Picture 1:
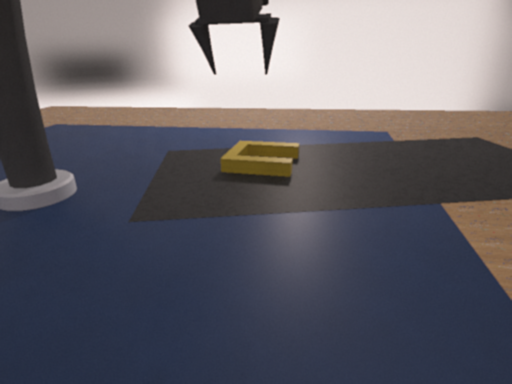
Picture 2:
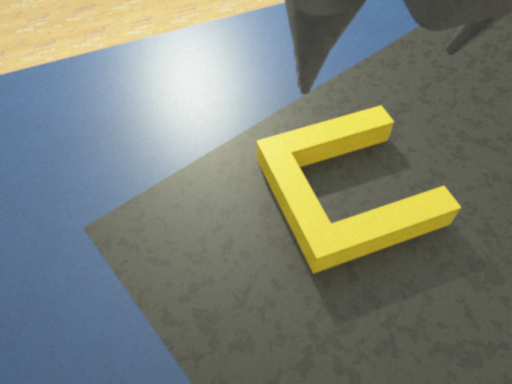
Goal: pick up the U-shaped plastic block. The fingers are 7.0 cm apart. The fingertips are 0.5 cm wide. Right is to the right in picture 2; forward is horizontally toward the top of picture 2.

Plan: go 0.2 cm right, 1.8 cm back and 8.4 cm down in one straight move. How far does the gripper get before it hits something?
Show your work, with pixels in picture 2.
Path of the gripper's tip: (379, 69) to (355, 209)
Height above the table: 13.7 cm to 5.3 cm
Nothing is in the way.
Answer: All the way
